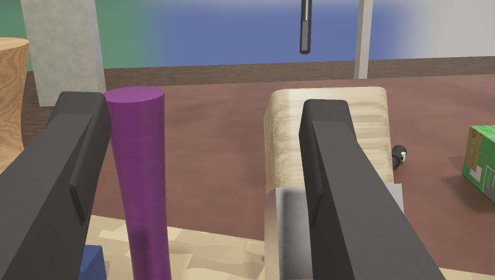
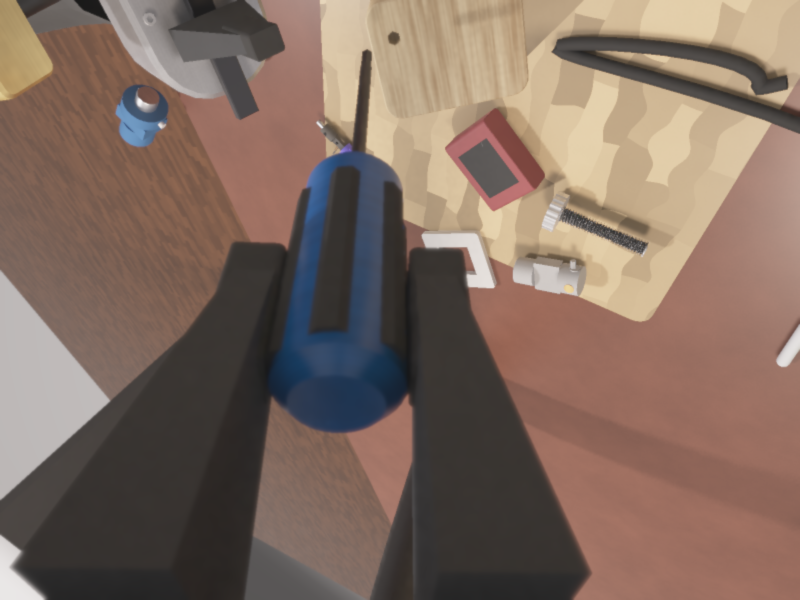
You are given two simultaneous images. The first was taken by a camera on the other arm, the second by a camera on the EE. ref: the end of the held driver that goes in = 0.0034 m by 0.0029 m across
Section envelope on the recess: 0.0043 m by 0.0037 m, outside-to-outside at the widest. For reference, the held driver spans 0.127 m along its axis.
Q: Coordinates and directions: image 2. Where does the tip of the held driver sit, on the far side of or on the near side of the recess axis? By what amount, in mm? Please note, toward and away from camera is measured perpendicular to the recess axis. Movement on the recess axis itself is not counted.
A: far side, 3.1 mm

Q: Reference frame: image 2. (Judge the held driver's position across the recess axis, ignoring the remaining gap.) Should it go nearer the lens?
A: Yes

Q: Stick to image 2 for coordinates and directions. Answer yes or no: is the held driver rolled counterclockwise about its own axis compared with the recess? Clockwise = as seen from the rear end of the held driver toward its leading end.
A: no

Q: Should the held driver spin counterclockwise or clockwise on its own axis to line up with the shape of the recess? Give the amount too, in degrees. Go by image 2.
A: counterclockwise, 15°

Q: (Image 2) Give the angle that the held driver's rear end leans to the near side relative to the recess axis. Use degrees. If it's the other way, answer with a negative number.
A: -5

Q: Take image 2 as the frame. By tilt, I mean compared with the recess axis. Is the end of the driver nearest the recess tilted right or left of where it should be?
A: left

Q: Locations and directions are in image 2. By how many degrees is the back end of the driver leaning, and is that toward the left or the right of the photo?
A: 3°, toward the right.
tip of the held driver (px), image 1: (304, 52)
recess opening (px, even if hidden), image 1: (303, 94)
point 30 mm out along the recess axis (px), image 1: (298, 7)
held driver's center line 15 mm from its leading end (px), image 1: (306, 8)
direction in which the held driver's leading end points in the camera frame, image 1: [-0.06, 0.98, -0.17]
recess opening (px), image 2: (394, 38)
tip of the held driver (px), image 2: (367, 54)
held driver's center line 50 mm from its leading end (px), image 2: (359, 136)
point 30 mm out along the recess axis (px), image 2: (390, 69)
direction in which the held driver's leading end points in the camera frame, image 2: [-0.01, -0.70, 0.72]
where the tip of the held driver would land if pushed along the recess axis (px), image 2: (369, 43)
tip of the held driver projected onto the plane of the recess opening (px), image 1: (306, 87)

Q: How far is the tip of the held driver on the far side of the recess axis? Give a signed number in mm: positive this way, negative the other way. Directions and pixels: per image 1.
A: -7.8

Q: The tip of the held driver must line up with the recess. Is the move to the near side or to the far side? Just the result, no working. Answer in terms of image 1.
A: far side
